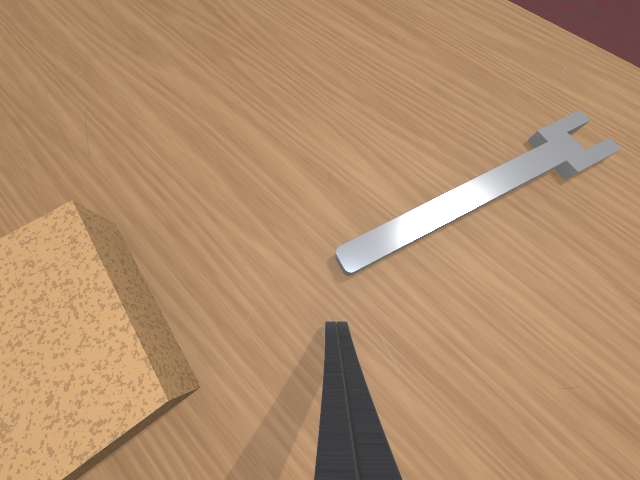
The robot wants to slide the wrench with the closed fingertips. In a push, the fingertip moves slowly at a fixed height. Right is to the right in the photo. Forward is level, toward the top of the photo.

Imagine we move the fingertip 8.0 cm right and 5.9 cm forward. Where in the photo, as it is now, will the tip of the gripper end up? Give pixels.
(481, 212)

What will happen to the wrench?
It slides along with almost no turn.
